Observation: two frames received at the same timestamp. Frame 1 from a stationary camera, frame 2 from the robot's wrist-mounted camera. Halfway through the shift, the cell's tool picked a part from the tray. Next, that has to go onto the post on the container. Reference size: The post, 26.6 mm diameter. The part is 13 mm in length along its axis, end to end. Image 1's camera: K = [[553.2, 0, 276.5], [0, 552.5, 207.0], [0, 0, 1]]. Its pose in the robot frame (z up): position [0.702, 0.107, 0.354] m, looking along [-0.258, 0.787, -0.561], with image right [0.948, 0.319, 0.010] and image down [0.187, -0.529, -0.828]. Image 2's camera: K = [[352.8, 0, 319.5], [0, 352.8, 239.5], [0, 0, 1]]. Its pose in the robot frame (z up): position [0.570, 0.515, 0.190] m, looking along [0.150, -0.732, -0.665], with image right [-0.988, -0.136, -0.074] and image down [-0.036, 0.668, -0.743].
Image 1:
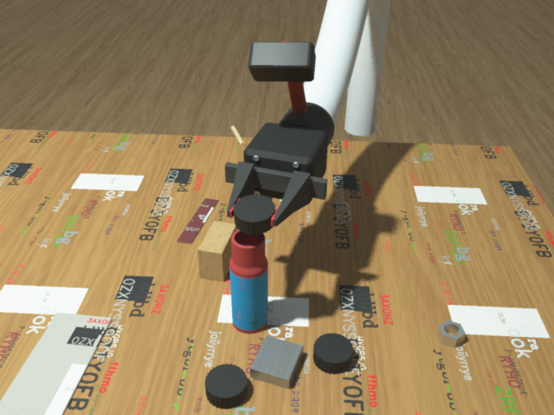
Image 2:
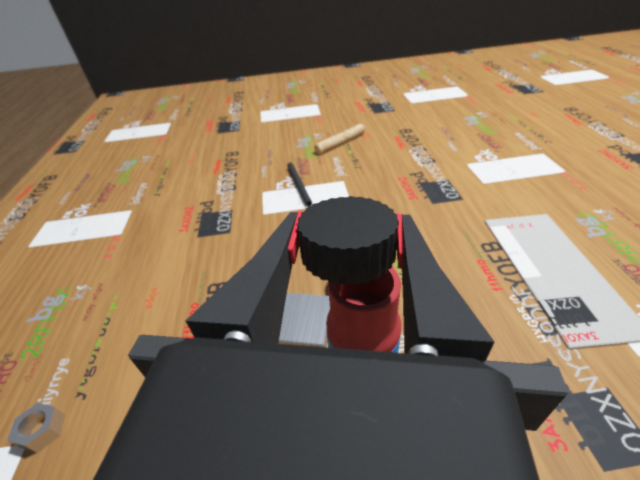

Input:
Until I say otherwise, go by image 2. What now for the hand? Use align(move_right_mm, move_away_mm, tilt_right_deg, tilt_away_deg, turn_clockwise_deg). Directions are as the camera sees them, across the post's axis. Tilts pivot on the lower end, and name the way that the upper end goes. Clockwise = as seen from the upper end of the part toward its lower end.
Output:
align(5.5, 1.5, 0, -8, 0)
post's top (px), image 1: (248, 237)
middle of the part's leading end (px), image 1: (255, 220)
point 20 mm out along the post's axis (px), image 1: (247, 216)
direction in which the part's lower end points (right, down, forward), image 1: [0.03, 0.75, 0.66]
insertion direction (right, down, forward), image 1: [-0.01, 0.83, 0.56]
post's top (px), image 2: (363, 281)
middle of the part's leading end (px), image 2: (347, 253)
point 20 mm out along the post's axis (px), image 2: (364, 240)
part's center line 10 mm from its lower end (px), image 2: (347, 227)
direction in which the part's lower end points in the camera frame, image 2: [0.06, 0.82, 0.56]
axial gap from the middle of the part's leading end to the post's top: 15.9 mm
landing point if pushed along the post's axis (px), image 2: (348, 284)
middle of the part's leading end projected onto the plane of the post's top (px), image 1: (255, 237)
